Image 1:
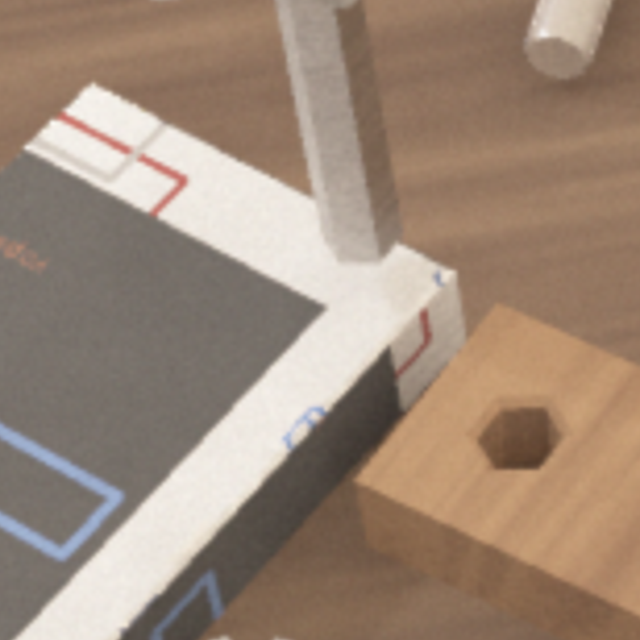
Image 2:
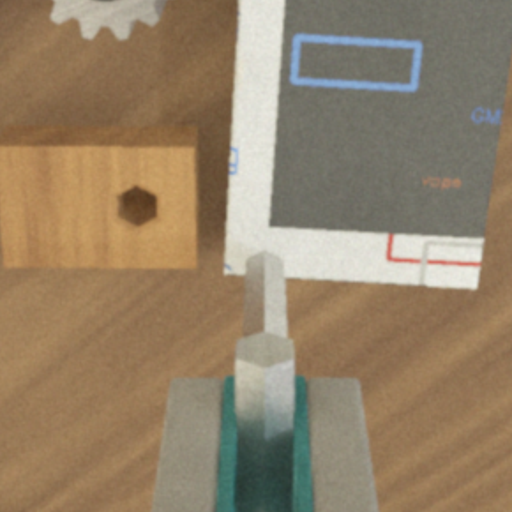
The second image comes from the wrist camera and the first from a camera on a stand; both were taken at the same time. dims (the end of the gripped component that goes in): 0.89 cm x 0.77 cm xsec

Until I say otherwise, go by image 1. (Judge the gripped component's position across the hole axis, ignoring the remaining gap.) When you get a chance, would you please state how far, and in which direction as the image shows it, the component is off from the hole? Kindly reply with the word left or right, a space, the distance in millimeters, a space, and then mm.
left 12.8 mm

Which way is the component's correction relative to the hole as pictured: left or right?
Right

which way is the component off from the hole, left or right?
left

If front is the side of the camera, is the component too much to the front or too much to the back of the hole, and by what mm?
Too much to the back, 24.6 mm.

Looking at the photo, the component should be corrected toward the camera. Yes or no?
Yes

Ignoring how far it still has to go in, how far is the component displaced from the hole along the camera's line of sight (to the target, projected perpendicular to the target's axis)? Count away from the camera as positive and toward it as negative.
+24.6 mm
